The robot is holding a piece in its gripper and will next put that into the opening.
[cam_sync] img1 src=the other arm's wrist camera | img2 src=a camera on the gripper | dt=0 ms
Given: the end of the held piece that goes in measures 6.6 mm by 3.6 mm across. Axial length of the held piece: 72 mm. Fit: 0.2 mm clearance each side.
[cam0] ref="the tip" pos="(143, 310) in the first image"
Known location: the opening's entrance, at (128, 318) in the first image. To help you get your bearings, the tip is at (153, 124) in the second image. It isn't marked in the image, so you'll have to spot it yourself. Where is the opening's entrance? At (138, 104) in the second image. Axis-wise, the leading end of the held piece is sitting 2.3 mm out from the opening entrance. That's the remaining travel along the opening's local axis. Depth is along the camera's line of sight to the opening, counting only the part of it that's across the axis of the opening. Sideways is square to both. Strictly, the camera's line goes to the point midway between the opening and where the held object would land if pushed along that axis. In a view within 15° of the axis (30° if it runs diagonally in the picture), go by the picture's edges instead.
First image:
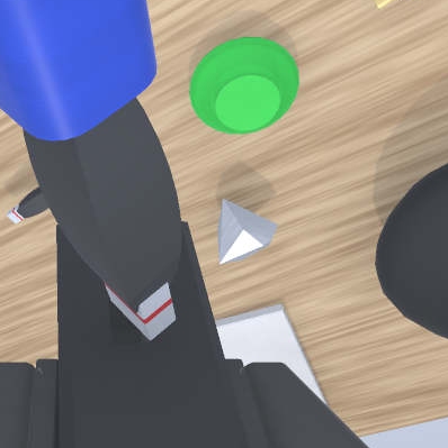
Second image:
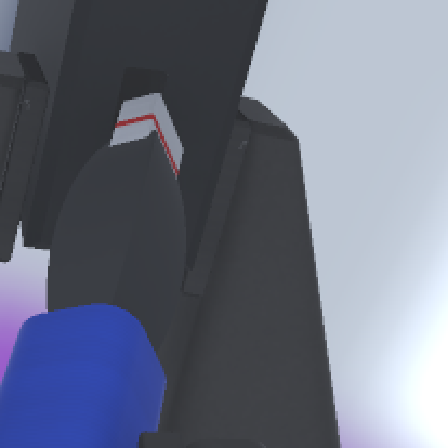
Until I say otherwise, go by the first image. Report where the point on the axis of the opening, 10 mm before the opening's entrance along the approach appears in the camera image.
(134, 250)
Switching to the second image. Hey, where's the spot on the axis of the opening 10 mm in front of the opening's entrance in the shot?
(155, 145)
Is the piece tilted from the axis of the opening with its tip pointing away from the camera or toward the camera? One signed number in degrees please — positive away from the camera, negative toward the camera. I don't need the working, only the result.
-3
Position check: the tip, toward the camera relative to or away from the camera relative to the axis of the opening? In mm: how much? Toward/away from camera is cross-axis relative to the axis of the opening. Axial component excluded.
away, 2 mm
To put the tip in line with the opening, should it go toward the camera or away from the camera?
toward
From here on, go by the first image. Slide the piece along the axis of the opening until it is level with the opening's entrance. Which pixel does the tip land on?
(141, 324)
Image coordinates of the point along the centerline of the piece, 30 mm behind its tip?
(77, 101)
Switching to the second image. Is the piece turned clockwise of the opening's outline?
No.
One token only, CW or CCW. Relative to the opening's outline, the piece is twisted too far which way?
CCW
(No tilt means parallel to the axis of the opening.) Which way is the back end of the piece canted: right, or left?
It's canted left.
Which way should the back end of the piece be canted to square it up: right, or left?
It should be canted right.
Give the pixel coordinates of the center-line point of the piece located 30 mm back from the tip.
(97, 339)
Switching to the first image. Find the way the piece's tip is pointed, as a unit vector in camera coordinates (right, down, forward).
[0.23, 0.58, 0.79]
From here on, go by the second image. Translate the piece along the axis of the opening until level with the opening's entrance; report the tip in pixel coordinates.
(149, 115)
